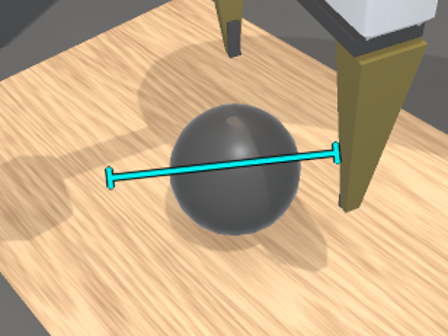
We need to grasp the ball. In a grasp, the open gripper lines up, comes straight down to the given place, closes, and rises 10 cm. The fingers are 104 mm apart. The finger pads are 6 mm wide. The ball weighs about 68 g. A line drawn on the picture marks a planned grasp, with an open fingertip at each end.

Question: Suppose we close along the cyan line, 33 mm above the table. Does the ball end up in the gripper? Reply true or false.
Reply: true
